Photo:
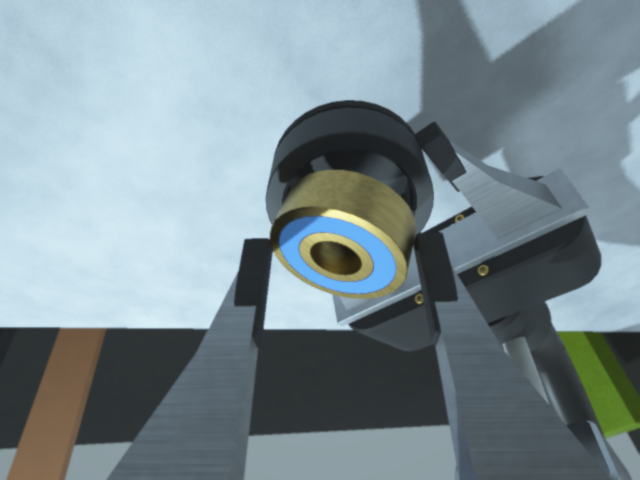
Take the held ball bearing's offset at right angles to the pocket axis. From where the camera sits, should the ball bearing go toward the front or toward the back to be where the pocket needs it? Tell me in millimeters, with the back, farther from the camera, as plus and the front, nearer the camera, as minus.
+1.9 mm
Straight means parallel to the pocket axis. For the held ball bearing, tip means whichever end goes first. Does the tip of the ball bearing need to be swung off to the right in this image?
No.
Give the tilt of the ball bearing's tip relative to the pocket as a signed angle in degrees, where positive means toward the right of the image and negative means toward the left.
+16.7°
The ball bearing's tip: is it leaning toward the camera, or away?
toward
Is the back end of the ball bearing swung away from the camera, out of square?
Yes
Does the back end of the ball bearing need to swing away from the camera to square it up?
No
